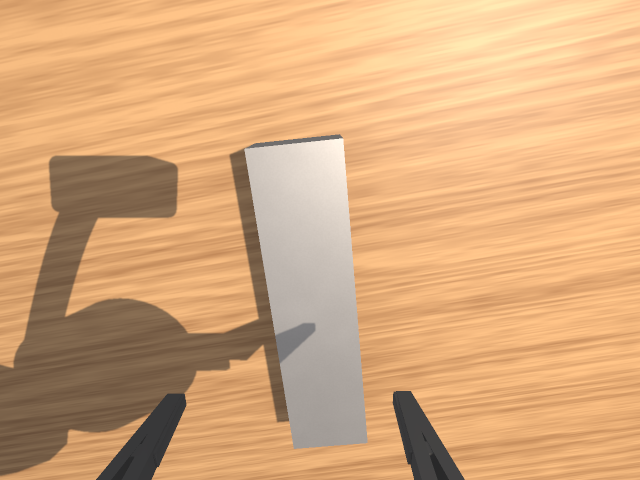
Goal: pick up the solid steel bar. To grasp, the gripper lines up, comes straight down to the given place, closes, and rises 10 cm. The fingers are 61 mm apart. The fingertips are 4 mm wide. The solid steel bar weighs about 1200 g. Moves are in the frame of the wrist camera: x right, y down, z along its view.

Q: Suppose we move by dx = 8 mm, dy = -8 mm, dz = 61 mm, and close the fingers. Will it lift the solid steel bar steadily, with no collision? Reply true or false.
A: false
